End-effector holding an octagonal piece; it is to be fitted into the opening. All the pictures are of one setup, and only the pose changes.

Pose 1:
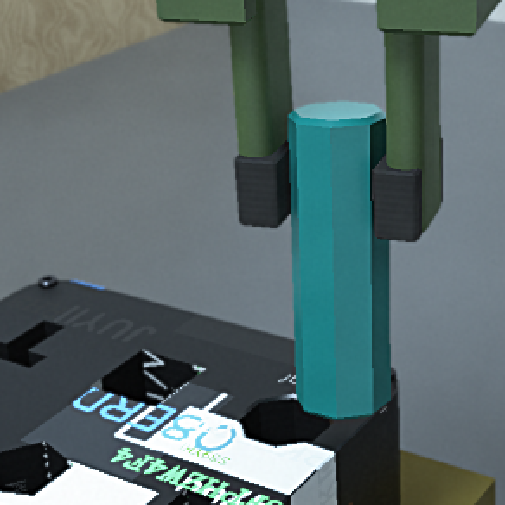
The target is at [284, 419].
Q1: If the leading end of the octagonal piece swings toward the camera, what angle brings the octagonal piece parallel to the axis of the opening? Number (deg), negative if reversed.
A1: -7
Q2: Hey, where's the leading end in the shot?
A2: [343, 402]
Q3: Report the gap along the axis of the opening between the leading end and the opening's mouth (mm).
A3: 8.0

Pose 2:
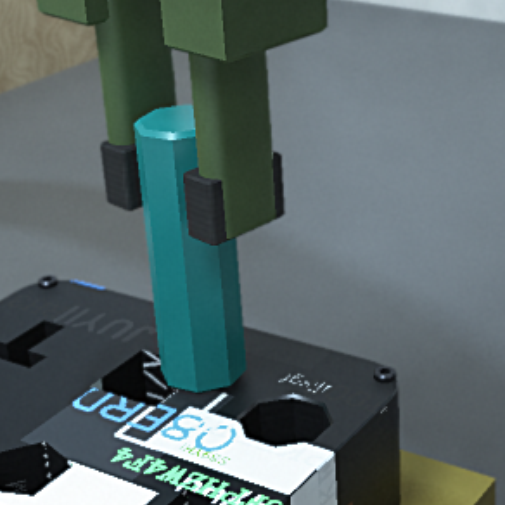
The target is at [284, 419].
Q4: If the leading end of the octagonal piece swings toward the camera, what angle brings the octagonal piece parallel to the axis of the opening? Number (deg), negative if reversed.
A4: 0
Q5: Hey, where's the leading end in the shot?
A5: [204, 373]
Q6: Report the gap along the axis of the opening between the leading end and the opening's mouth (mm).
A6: 1.1

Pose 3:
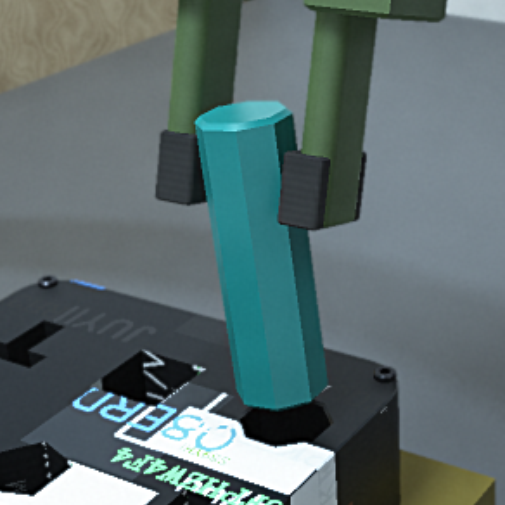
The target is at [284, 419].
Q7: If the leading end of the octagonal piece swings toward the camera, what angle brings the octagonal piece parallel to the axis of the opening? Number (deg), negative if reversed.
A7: -5
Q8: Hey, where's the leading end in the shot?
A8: [282, 392]
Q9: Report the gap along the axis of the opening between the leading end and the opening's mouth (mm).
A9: 7.0

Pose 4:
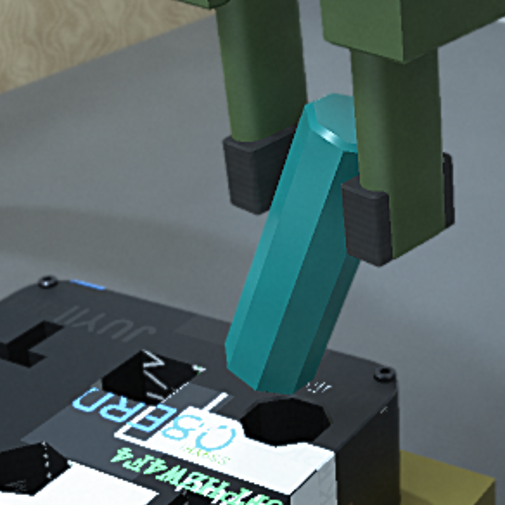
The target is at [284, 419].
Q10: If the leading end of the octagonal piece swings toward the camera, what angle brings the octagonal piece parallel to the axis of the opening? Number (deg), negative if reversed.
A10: 13
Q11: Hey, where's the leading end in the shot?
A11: [267, 365]
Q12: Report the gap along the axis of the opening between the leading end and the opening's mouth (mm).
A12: 16.2

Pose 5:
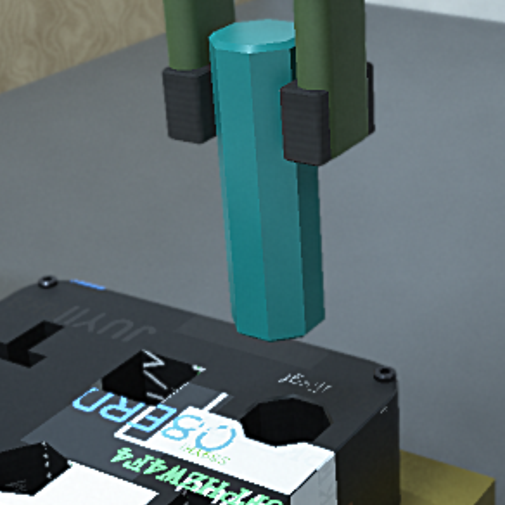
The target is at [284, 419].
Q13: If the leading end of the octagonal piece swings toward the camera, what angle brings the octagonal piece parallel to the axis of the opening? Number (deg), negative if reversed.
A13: 0
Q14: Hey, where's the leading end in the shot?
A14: [278, 321]
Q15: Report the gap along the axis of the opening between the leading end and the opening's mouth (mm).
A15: 24.2

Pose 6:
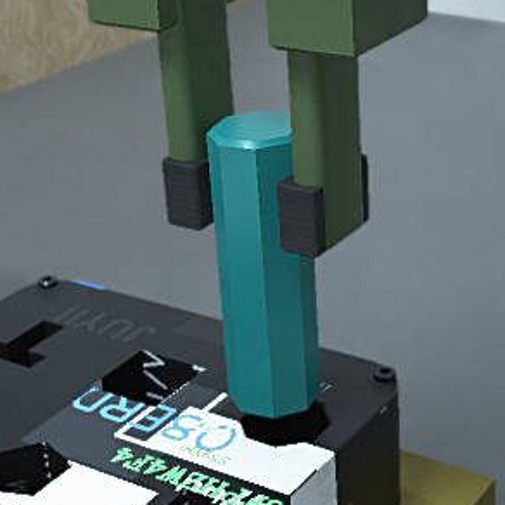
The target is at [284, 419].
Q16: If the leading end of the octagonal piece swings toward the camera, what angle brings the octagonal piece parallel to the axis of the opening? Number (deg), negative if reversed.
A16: 0
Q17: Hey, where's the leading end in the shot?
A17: [275, 397]
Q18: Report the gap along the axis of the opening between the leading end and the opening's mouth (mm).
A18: 5.1

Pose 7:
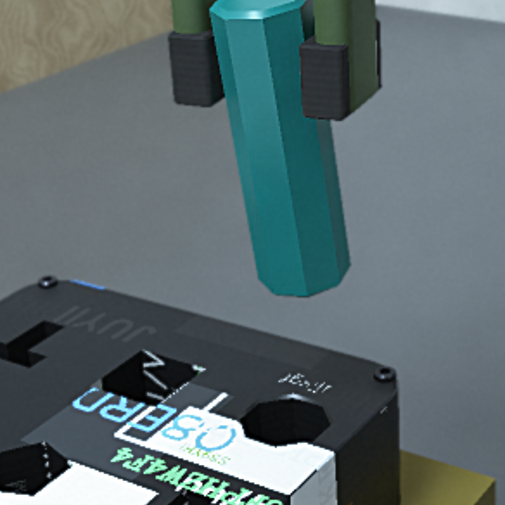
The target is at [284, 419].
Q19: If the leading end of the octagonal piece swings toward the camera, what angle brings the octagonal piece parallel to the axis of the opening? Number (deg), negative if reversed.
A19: 3
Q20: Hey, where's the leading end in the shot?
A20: [305, 276]
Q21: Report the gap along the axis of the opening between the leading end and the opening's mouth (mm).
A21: 30.1

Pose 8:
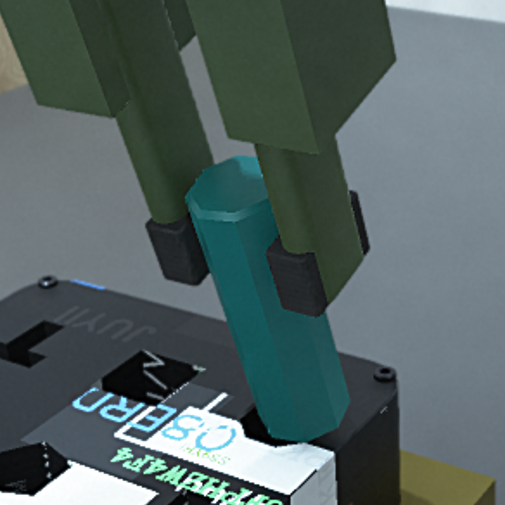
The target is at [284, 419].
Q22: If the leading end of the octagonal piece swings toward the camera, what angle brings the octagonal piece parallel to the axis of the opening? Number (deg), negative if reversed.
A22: 14
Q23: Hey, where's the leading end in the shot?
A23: [305, 411]
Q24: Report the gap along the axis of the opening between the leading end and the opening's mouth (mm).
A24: 4.1
